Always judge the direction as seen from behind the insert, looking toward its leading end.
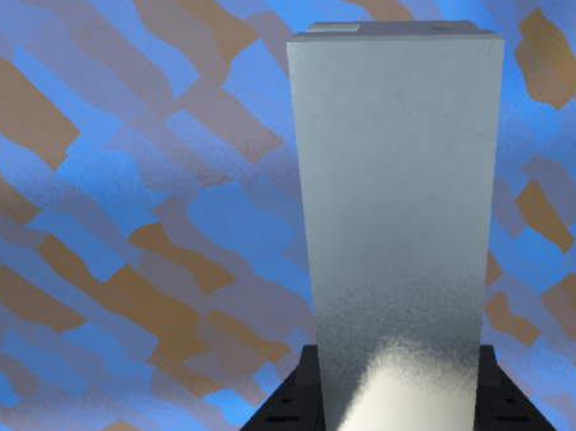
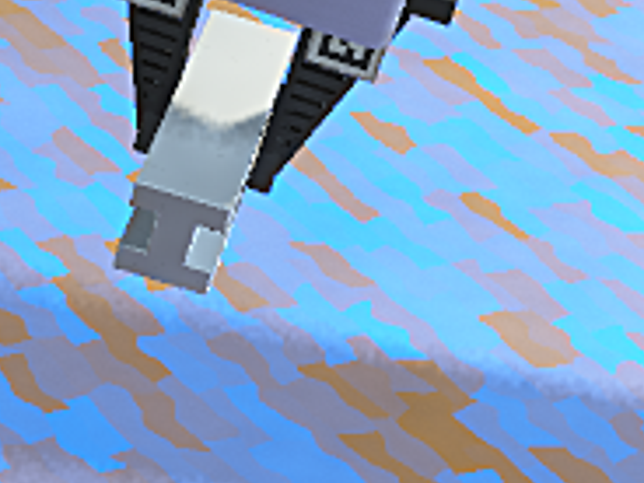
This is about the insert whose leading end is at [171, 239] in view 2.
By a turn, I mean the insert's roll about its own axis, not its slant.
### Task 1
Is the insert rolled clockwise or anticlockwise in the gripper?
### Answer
clockwise
